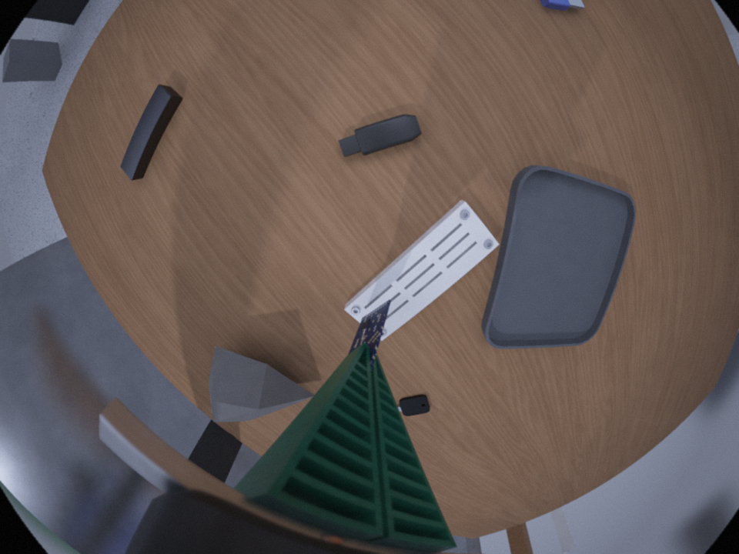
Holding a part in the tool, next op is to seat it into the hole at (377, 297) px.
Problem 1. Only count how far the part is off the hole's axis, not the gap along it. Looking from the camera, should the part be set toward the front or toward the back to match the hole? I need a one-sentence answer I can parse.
It should be set toward the front.

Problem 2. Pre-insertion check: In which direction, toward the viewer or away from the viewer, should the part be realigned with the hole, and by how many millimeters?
Toward the viewer, 3.3 mm

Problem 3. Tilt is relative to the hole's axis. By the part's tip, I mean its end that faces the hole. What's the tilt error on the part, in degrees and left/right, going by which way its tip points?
9° right

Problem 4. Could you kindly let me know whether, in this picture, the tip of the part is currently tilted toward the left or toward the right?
The tip is tilted toward the right.

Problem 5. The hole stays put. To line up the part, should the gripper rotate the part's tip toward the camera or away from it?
Rotate the tip 9° away from the camera.

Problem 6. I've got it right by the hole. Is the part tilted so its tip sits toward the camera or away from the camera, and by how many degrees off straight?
Tip toward the camera, 9°
